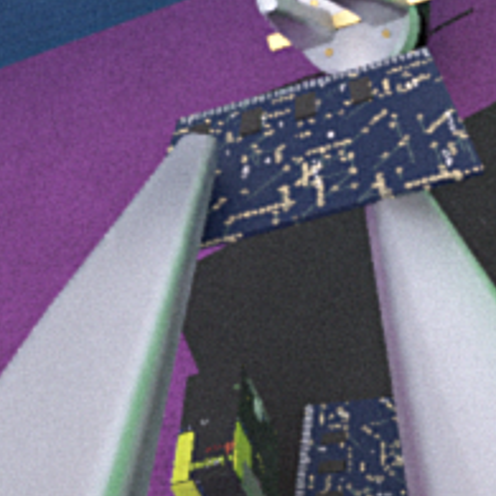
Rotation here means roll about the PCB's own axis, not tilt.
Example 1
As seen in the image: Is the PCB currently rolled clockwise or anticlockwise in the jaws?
anticlockwise

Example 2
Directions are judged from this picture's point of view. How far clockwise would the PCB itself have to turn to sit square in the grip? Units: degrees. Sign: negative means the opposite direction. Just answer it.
+19

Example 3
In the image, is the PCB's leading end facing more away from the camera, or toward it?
away

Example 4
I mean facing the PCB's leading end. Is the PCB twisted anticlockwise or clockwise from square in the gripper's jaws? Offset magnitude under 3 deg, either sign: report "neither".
clockwise
